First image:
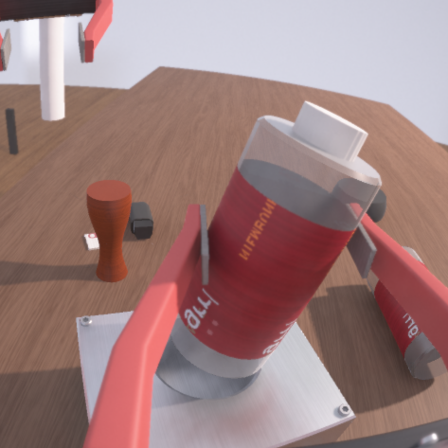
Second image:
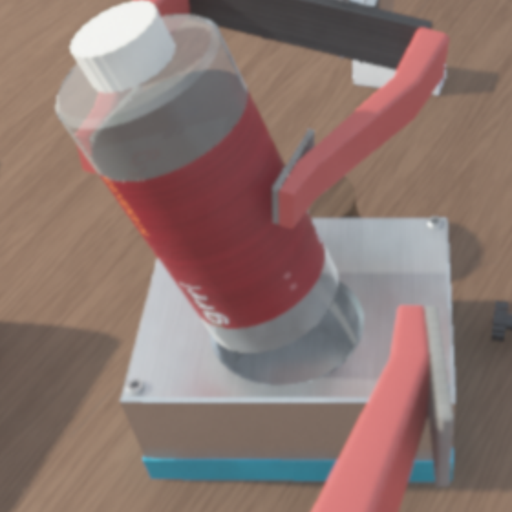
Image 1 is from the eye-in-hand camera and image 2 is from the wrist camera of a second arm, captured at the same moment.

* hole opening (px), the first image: (206, 350)
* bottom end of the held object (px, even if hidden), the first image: (217, 337)
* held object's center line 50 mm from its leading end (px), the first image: (260, 262)
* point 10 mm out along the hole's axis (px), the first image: (208, 338)
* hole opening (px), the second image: (286, 324)
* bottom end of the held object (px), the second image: (274, 300)
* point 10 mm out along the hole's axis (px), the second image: (284, 307)
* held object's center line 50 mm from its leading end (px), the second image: (218, 207)
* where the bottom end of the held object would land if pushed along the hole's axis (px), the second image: (277, 320)
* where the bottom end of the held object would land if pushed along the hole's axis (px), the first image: (214, 351)
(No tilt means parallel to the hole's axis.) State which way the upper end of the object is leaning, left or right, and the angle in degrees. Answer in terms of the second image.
Left, 15 degrees
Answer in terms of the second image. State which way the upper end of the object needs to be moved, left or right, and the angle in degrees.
Right, 15 degrees
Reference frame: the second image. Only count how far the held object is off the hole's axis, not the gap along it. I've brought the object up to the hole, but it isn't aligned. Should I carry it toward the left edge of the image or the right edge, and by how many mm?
The right edge, 3.4 mm
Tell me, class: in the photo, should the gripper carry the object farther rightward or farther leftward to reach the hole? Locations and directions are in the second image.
It should carry it farther rightward.
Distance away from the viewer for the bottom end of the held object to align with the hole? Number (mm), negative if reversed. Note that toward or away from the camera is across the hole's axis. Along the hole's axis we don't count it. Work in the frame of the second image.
-2.5
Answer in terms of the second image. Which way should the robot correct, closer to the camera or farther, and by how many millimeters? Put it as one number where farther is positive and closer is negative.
-2.5 mm
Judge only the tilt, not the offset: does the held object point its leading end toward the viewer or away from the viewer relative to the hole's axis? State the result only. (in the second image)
toward
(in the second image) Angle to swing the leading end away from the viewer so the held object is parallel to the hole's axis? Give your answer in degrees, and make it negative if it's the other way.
+4
